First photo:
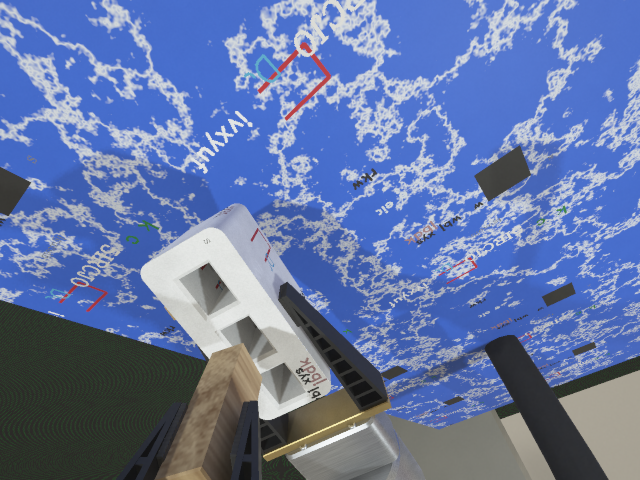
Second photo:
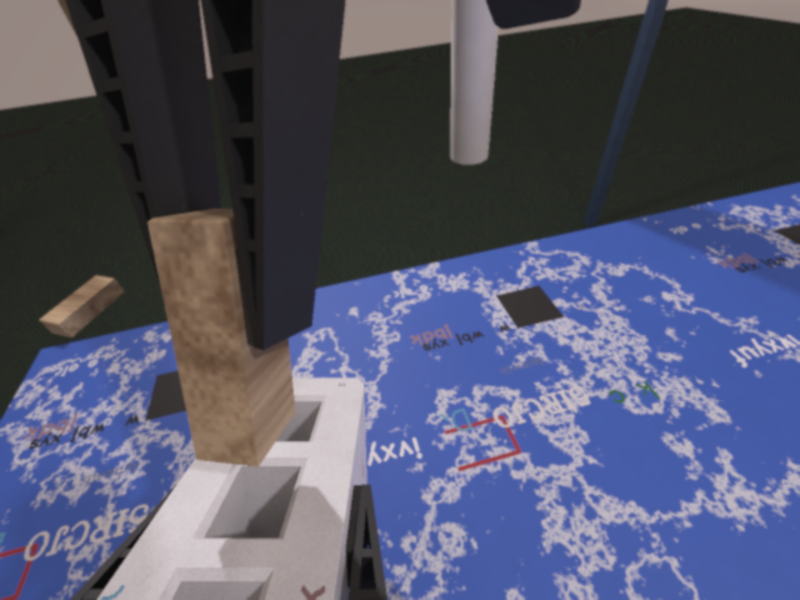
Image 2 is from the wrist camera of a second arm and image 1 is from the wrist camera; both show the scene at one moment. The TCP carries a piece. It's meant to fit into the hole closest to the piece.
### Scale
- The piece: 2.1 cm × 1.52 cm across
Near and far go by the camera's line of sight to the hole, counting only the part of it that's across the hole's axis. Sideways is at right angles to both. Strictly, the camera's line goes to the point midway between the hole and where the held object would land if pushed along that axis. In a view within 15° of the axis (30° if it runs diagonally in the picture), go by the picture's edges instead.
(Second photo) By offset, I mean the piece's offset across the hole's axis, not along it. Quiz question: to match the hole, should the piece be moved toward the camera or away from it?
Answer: Toward it

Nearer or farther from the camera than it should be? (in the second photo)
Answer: farther

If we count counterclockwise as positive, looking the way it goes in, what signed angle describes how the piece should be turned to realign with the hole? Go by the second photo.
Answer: 9°

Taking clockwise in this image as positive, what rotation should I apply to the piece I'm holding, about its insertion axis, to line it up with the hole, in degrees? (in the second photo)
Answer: -9°

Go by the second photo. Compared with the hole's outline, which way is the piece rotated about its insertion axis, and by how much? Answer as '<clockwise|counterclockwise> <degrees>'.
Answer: clockwise 9

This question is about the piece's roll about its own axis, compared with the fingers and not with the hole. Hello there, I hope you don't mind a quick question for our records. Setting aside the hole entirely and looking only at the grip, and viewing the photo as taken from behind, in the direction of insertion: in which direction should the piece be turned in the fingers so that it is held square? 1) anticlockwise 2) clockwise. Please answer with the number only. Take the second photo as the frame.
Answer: 2

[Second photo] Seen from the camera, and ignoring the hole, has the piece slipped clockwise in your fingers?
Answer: No

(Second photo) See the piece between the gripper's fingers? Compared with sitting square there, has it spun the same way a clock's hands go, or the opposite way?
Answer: It has spun the opposite way to a clock's hands, by 20°.
